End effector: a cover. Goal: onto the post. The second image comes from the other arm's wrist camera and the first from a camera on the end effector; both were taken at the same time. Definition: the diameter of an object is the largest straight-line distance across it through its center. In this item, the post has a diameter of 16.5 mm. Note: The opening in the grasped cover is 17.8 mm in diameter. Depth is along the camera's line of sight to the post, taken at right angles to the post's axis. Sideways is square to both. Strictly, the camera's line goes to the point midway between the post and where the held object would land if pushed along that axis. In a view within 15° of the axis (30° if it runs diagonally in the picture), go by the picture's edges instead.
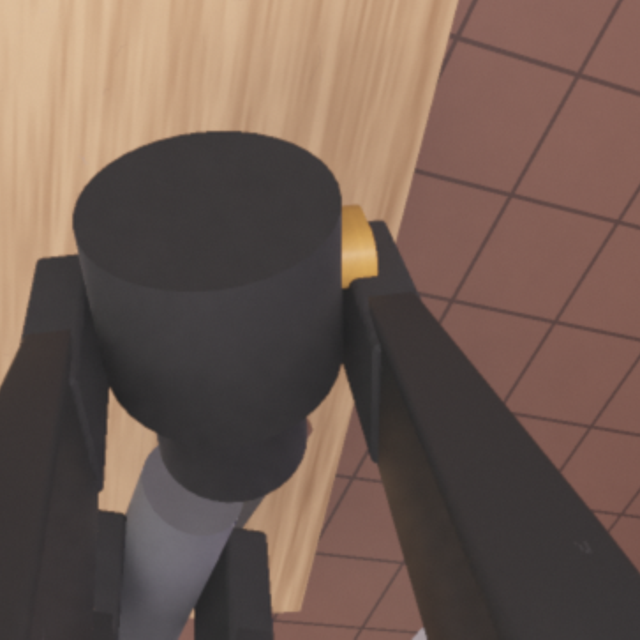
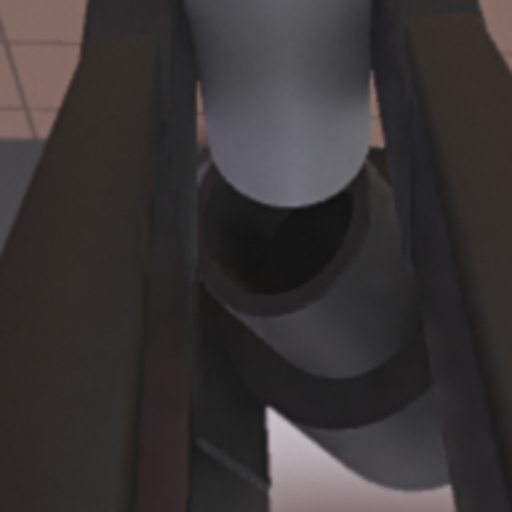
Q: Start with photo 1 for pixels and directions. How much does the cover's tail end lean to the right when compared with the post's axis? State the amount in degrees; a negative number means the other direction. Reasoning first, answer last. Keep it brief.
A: Leading end at (232, 433)
30 mm back along its center line: (214, 276)
If it were straight, that would be at (300, 280)
The difference has a component of 79.8 px to the left
At about 7.94 px/mm, that's 79.8 / 7.94 = 10.1 mm
Its tail end leans asin(10.1 / 30) = 20° that way, so its leading end points to the right
Final answer: -20

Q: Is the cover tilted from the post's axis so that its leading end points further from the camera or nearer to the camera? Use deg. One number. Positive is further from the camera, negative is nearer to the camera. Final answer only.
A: +9

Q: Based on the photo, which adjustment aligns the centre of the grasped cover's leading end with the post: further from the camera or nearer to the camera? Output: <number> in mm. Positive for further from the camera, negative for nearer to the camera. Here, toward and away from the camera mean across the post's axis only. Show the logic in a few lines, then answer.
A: Photo 1: leading end at (232, 433), post at (192, 484)
Photo 2: leading end at (276, 208), post at (288, 127)
Let g be the gap along the axis, d the offset away from photo 1's camera, and s the offset to the right in photo 1
s ≈ 2.4 mm
In photo 1 it looks 8.5 mm out along the axis: 0.62 g + 0.78 d - 0.01 s = 8.5
In photo 2 it looks 8.2 mm out along the axis: 0.5 g - 0.79 d + 0.36 s = 8.2
Solving: g = 14.2 mm, d = -0.3 mm
Final answer: +0.3
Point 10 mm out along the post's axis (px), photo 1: (210, 442)
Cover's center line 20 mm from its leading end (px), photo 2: (345, 280)
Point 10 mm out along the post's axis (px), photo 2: (292, 177)
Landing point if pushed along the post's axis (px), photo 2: (269, 140)
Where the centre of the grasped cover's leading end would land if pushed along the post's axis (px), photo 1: (205, 493)

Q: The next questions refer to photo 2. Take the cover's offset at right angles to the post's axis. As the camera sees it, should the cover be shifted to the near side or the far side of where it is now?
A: the far side
